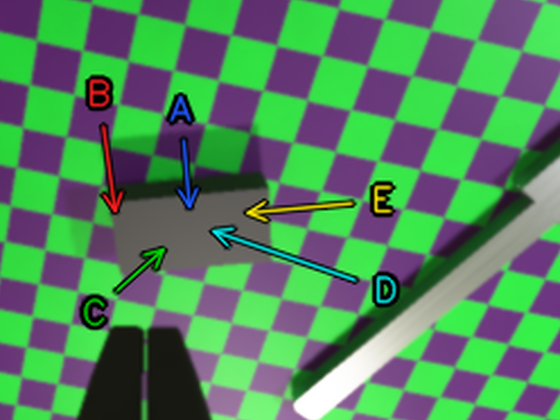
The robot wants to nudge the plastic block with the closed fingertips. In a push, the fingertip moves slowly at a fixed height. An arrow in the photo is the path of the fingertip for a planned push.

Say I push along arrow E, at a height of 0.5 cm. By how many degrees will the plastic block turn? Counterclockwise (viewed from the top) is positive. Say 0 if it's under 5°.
0

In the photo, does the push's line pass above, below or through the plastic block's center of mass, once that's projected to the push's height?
Through it

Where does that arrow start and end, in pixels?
From (352, 203) to (248, 212)
